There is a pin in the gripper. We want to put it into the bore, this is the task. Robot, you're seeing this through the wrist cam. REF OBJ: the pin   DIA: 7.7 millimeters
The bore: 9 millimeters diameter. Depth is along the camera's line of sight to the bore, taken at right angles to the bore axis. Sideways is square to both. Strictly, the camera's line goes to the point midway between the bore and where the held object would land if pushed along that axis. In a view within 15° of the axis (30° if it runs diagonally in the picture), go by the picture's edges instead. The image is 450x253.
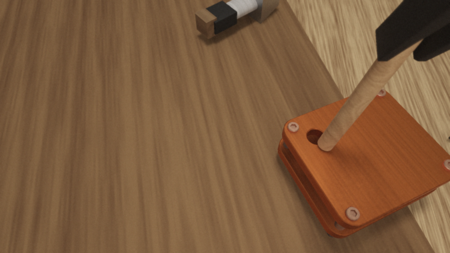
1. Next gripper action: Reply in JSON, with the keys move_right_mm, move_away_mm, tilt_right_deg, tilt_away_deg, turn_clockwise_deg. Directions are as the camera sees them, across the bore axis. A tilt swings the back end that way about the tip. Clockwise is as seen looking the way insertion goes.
{"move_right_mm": -5.5, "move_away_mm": 2.5, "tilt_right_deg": -6, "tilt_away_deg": -4, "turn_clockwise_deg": 0}
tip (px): (325, 144)
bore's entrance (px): (316, 136)
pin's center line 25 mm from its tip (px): (348, 114)
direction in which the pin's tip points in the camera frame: [-0.11, 0.56, 0.82]
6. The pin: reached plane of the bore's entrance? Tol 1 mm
yes
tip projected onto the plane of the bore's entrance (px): (324, 144)
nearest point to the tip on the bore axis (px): (316, 135)
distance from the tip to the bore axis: 6.1 mm
